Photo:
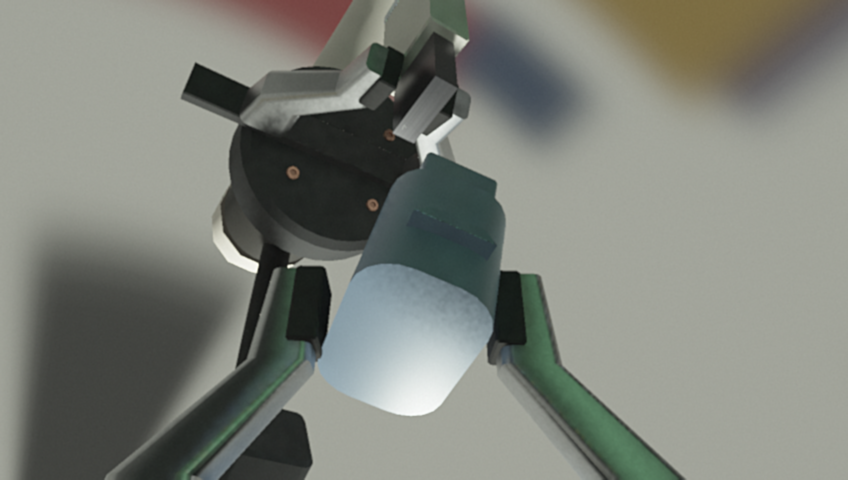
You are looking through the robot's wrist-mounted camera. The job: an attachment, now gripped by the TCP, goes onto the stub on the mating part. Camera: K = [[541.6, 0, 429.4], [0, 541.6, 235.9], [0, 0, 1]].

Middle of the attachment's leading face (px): (437, 217)
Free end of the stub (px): (424, 111)
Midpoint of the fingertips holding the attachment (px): (408, 282)
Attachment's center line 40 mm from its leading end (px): (402, 334)
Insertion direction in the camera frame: [-0.02, -0.77, 0.64]
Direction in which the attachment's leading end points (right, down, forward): [0.18, -0.61, 0.77]
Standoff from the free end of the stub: 3.5 cm
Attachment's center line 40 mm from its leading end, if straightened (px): (442, 360)
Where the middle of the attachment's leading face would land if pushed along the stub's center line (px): (434, 129)
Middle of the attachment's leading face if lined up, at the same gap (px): (425, 199)

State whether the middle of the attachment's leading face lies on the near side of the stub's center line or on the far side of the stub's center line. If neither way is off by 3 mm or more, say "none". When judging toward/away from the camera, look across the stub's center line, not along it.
Far side

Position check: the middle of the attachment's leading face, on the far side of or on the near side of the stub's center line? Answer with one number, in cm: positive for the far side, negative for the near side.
0.7

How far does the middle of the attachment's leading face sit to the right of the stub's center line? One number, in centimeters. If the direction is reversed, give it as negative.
0.3

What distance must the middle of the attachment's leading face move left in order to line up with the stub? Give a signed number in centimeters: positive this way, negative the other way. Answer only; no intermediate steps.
0.3

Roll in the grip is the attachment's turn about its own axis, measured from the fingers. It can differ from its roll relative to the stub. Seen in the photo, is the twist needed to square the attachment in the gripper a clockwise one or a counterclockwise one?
It's a counterclockwise twist.

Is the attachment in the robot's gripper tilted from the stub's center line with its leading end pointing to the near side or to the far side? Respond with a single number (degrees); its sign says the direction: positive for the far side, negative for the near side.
12

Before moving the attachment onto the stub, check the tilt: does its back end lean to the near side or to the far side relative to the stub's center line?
Near side

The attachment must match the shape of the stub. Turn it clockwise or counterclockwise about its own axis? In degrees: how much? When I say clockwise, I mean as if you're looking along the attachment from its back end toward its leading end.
Clockwise, 12°
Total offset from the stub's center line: 0.7 cm
